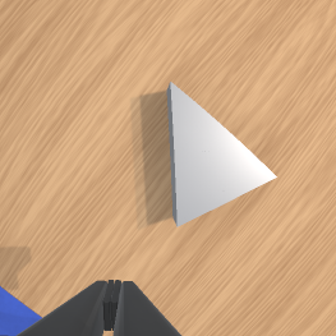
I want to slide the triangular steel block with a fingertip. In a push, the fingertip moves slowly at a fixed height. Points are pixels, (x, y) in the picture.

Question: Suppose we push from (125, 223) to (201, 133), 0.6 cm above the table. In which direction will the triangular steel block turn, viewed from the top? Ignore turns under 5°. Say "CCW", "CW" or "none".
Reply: CW
